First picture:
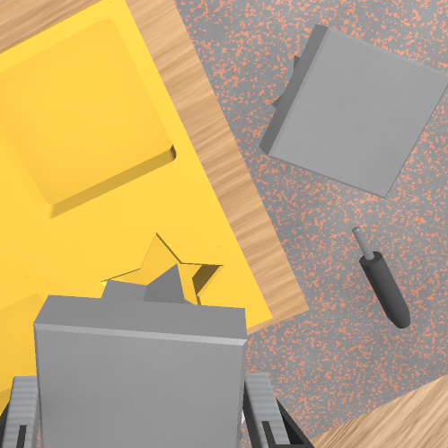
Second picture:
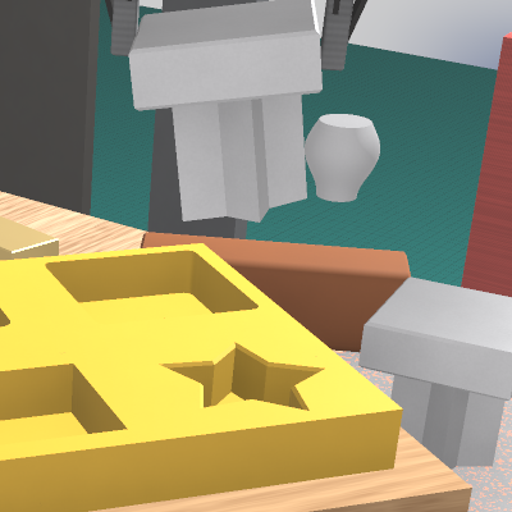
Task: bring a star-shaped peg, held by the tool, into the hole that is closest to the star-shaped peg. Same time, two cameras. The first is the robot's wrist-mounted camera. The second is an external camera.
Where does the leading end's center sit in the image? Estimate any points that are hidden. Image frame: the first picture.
[156, 314]
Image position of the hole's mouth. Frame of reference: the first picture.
[164, 291]
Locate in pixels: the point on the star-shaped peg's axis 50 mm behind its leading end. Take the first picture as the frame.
[137, 418]
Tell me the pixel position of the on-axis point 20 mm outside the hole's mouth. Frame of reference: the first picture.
[168, 317]
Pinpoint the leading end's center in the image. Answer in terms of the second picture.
[239, 204]
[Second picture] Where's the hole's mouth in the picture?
[245, 377]
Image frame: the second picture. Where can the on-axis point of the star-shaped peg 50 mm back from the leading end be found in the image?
[225, 27]
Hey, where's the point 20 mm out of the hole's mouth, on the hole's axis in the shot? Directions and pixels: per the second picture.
[252, 313]
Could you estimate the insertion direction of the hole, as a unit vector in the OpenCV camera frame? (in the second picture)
[-0.03, 0.88, 0.47]
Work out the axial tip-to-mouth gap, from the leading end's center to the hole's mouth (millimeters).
46.3 mm
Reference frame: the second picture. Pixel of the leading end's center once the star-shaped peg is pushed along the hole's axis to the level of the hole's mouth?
[225, 352]
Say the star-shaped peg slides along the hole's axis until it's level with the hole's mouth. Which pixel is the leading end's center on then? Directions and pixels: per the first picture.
[148, 252]
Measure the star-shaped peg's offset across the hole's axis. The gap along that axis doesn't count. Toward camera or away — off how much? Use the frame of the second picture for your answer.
16.9 mm away from the camera.
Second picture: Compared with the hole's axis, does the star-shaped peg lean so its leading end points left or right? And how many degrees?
right, 9.4°
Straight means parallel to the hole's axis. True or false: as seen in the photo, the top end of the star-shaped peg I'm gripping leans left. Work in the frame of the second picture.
True
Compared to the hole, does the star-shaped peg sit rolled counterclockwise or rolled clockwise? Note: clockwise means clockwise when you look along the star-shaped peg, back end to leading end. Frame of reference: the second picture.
clockwise
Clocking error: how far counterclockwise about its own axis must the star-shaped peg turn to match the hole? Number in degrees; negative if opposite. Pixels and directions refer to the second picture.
25.7
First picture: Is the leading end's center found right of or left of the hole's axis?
left
